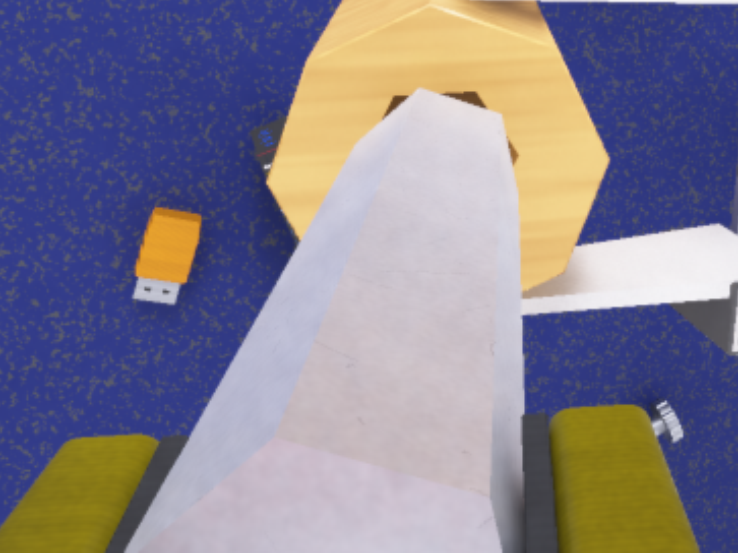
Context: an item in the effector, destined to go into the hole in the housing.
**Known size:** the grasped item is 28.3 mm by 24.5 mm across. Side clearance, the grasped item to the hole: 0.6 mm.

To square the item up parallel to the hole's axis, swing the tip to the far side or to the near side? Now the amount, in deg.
3 deg to the near side

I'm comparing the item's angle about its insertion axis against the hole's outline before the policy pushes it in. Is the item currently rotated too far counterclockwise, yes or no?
No.

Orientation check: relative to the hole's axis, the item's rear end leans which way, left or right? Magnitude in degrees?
3 deg left

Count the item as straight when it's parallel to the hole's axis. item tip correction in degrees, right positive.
-3

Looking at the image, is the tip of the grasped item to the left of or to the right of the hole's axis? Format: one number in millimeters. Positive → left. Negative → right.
0.2

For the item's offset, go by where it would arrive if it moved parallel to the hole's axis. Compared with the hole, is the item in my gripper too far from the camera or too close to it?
It's too close to the camera.

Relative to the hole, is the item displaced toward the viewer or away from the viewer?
Toward the viewer

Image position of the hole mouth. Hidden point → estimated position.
[439, 160]

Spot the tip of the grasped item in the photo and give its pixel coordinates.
[438, 168]

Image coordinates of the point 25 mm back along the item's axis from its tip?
[425, 220]

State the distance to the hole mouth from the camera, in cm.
18.4 cm

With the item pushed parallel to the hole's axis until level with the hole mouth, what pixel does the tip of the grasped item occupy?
[439, 135]
